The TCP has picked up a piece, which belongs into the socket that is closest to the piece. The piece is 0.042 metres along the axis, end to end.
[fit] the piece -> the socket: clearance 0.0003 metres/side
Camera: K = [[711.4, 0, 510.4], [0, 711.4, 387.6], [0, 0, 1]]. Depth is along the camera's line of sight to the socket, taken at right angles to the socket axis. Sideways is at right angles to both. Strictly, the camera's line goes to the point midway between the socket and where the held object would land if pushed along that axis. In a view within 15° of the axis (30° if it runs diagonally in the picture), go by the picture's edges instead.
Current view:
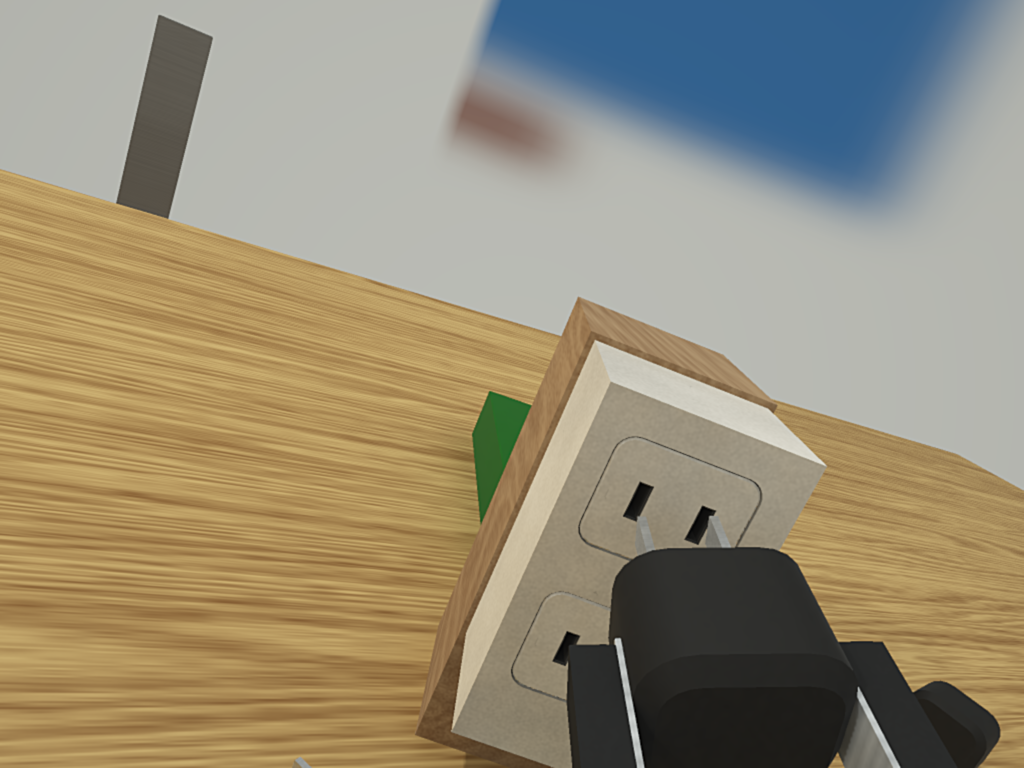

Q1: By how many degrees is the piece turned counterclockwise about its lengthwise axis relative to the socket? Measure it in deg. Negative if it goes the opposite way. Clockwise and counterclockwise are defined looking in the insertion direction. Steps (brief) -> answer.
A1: Across its tip, its midline runs from (635,529) to (715,528)
Matched to the socket, that would run from (639,517) to (710,540)
So it's rolled about 22° counterclockwise
So: +22
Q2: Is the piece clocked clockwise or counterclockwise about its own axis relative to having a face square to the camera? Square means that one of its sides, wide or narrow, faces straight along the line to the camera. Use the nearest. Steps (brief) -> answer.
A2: Across its tip, its midline runs from (635,529) to (715,528)
Square to the camera, that would run from (637,539) to (714,517)
So it's rolled about 20° clockwise
So: Clockwise
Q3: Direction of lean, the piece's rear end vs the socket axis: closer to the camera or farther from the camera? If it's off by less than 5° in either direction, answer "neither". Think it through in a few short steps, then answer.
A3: If it were straight, the piece would be seen about 29° from end-on
It's seen about 41° from end-on
Its rear end leans 41 - 29 = 12° farther from the camera, so its tip points closer to the camera
So: Farther
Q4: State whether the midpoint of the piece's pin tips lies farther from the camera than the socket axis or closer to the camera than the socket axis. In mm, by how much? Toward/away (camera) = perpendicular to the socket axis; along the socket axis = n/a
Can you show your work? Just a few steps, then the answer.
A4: Tip at (675,528), socket at (669,513)
Gap along the axis ≈ 6.2 mm
Pushed straight in, it lands at (669,513)
Its miss has a component of 0.3 px closer to the camera
Scale that way ≈ 4.84 px/mm
Offset = 0.3 / 4.84 = 0.1 mm
So: Closer, 0.1 mm
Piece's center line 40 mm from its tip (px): (740,729)
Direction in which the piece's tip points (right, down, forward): [-0.01, -0.47, 0.88]
